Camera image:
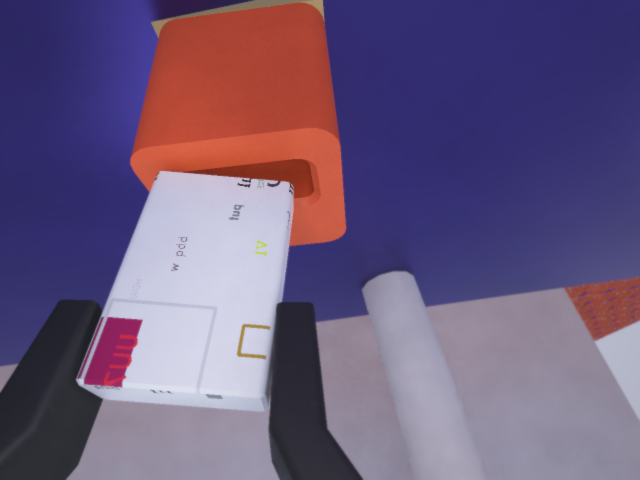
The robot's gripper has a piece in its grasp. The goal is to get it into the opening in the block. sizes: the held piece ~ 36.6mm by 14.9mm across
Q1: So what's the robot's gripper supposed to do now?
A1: Tilt the piece's back end 8° right, pivoting on its leading end. Turn it 9° counterclockwise, as seen from its back end. Move the piece 4.7 mm right and 3.8 mm farther from the camera. Then guide it straight in.
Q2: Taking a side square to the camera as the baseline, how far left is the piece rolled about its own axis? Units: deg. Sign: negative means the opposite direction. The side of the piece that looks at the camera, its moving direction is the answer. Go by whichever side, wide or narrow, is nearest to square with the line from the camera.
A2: +16
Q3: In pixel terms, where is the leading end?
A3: (228, 192)
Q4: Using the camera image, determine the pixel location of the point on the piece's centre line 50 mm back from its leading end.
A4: (183, 372)
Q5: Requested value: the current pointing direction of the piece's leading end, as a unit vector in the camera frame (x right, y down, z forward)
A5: [0.06, -0.83, 0.56]
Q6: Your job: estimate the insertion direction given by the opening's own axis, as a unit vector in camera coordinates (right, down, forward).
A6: [-0.07, -0.86, 0.51]
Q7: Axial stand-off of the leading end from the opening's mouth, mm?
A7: 4.0 mm
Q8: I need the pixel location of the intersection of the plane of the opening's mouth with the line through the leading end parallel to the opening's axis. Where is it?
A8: (229, 181)
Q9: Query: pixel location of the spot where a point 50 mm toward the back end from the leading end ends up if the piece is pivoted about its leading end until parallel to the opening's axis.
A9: (217, 376)
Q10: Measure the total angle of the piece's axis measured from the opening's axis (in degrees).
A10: 8°
